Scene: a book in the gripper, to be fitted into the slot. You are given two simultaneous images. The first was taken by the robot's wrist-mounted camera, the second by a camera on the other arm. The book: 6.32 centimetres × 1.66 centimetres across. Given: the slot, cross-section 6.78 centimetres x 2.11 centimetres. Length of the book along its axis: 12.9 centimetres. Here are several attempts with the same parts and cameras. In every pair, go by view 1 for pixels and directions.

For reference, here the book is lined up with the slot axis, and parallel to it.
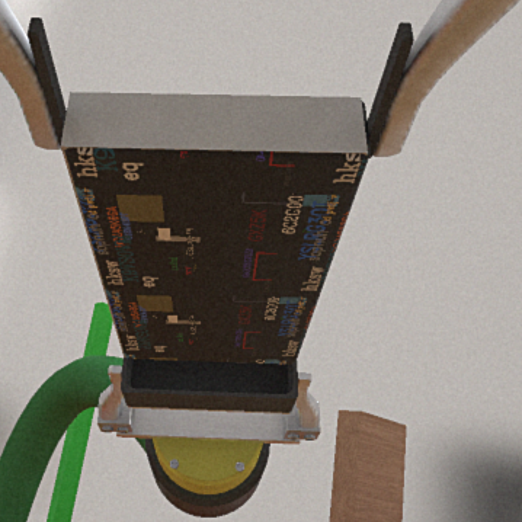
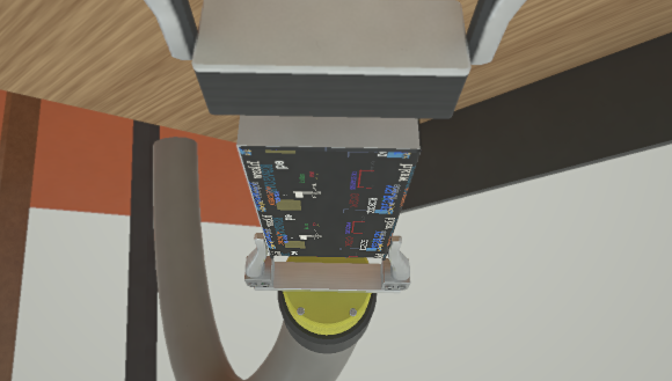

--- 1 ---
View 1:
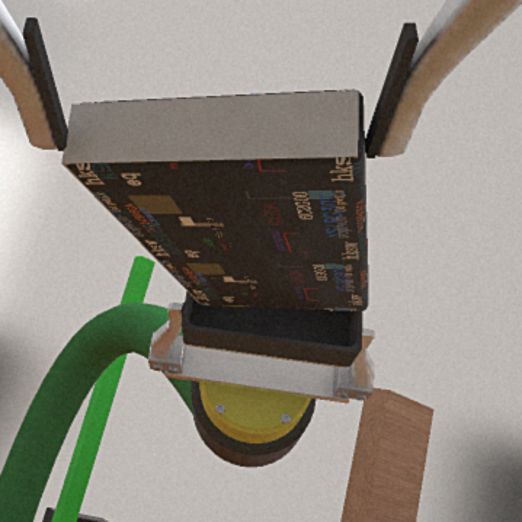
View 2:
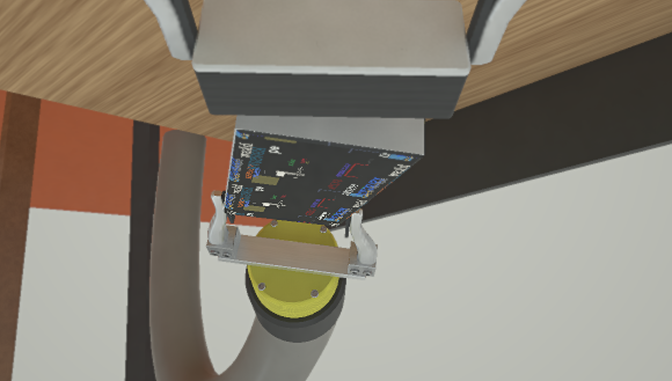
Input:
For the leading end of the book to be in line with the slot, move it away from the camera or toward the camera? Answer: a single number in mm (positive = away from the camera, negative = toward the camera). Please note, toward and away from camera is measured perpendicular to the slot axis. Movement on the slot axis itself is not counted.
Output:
-3
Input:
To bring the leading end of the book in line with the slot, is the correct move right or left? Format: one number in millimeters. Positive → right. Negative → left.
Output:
-1
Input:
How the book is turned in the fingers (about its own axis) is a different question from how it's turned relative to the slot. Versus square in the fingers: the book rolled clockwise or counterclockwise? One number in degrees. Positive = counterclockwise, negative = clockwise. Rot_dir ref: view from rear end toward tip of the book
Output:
-3.3
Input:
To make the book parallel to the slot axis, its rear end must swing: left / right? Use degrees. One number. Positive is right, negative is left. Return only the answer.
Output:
+10.4

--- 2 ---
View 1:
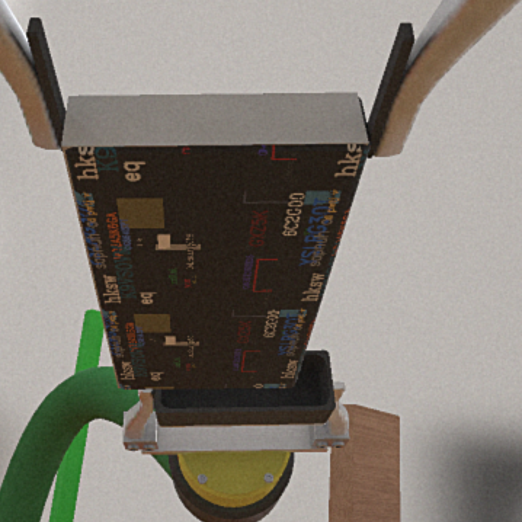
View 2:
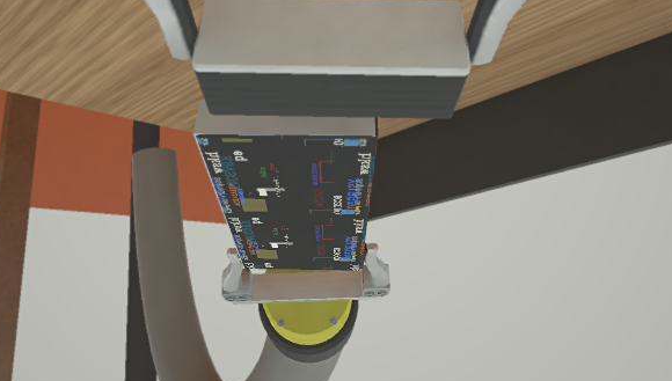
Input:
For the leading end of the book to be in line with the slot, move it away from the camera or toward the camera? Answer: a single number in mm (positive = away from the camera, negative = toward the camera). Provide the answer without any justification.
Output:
+6
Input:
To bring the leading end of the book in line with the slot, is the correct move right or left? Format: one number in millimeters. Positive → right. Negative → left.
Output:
+14
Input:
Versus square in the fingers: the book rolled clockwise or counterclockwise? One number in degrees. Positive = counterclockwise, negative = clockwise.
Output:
+3.0
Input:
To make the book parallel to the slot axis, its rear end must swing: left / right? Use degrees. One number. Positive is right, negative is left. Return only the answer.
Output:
-0.1

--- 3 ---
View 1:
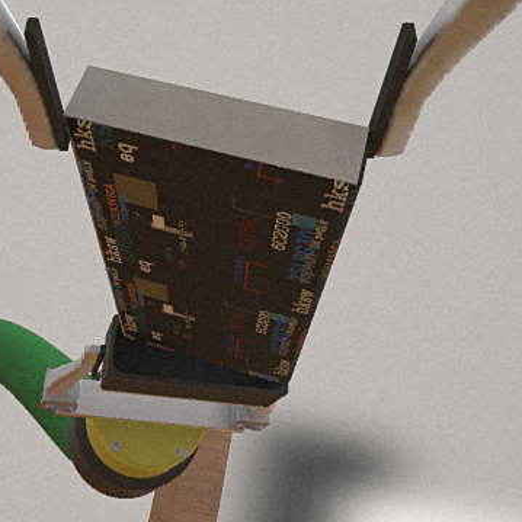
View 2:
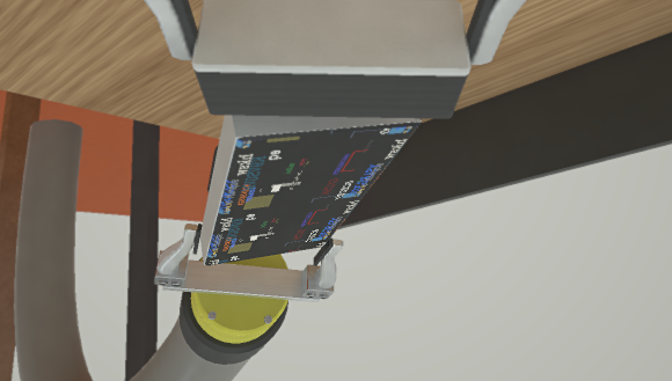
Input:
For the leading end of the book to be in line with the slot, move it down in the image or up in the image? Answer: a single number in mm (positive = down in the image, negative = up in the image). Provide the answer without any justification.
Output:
+1
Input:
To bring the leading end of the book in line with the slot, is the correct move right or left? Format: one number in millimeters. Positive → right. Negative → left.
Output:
0
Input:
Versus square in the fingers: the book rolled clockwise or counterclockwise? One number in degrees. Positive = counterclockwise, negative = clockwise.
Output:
-14.9
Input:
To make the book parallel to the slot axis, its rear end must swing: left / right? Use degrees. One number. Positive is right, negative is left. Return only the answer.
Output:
+14.6
